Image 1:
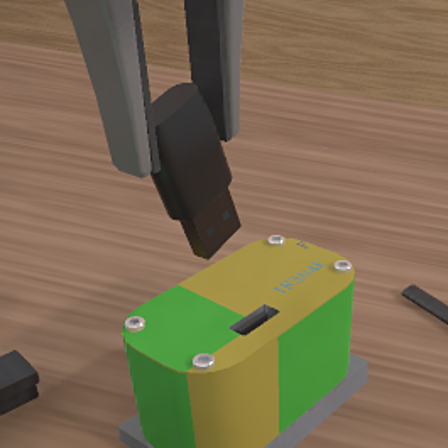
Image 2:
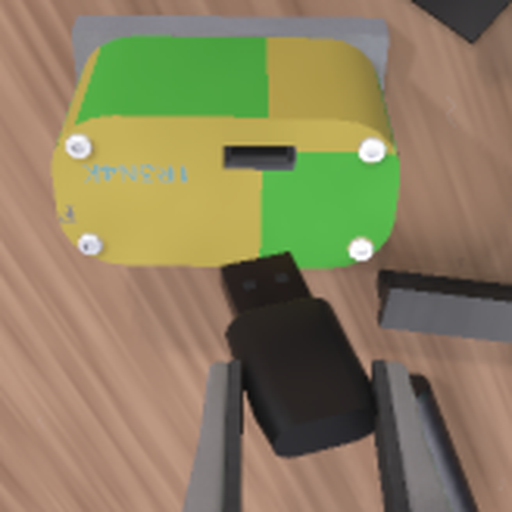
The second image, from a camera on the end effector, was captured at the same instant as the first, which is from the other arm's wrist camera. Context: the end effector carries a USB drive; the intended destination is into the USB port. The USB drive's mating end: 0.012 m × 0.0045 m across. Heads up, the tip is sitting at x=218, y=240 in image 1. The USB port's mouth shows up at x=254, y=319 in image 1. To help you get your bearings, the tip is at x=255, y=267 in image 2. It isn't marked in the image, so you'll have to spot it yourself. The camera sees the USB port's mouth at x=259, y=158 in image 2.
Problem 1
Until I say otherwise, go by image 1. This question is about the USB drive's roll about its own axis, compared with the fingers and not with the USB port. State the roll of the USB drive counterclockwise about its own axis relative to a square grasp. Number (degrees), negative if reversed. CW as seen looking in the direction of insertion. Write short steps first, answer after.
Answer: Across its tip, its midline runs from x=201, y=258 to x=234, y=223
Square in the fingers, that would run from x=201, y=258 to x=234, y=223
So it's rolled about 0°
Final answer: 0
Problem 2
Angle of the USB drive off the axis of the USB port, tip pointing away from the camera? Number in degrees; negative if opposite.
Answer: 11
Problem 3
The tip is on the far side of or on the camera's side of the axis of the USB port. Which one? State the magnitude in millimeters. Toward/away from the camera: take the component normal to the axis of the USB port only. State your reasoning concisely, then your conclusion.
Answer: Image 1: tip at x=218, y=240, USB port at x=254, y=319
Image 2: tip at x=255, y=267, USB port at x=259, y=158
Let g be the gap along the axis, d the offset away from image 1's camera, and s the offset to the right in image 1
s ≈ -7.1 mm
In image 1 it looks 17.6 mm out along the axis: 0.82 g + 0.57 d + 0.02 s = 17.6
In image 2 it looks -0.8 mm across the axis (right is positive): -0.73 d - 0.68 s = -0.8
Solving: g = 16.3 mm, d = 7.7 mm
Final answer: 7.7 mm to the far side
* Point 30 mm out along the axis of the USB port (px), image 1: x=249, y=195
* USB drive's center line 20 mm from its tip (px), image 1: x=188, y=163
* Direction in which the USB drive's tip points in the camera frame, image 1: [0.23, 0.60, 0.76]
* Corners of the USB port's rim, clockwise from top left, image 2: x=222, y=145, x=296, y=146, x=295, y=170, x=222, y=169
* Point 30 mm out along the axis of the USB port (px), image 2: x=260, y=277
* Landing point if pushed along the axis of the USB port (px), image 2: x=255, y=206
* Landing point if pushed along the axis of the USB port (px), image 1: x=223, y=302
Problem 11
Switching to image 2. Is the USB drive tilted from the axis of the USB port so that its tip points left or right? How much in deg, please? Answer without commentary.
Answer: 17° left
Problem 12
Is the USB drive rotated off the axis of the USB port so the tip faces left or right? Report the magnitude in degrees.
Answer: 17° left
